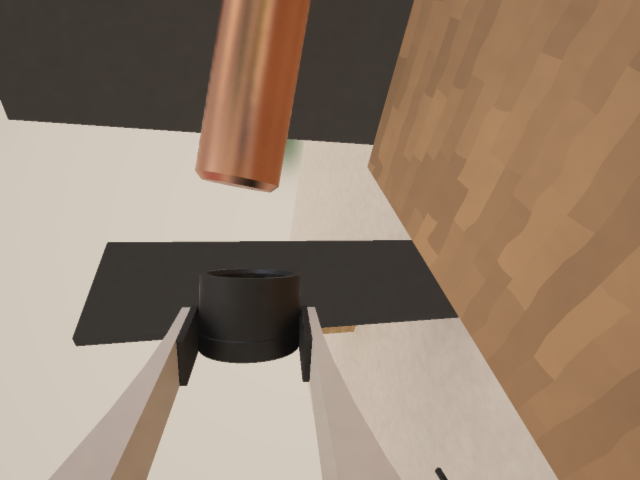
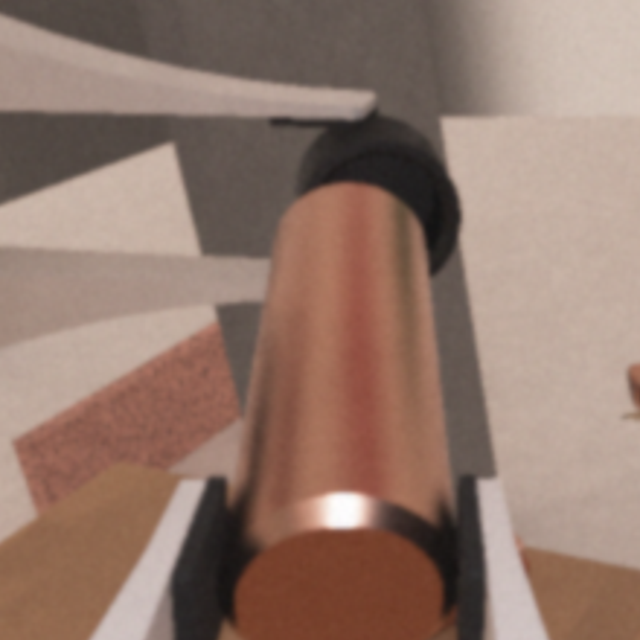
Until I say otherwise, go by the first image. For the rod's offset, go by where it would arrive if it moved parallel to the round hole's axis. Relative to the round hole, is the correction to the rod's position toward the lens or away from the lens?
Away from the lens
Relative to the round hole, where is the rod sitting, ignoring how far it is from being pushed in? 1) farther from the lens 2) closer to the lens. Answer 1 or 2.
2
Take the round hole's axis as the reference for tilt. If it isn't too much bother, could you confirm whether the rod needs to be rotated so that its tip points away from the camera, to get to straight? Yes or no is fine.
No
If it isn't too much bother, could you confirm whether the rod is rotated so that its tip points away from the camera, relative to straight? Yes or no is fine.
Yes
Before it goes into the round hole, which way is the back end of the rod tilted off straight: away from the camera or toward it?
The back end is tilted 5.3° toward the camera.
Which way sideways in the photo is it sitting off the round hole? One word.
left
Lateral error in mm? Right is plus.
-5.1 mm
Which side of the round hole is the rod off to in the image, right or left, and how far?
Left, 5.1 mm
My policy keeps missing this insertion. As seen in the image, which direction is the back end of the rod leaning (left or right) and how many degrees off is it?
Right, 8.0 degrees
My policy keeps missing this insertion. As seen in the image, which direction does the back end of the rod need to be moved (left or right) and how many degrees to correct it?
Left, 8.0 degrees
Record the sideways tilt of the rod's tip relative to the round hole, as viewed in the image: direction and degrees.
Left, 8.0°
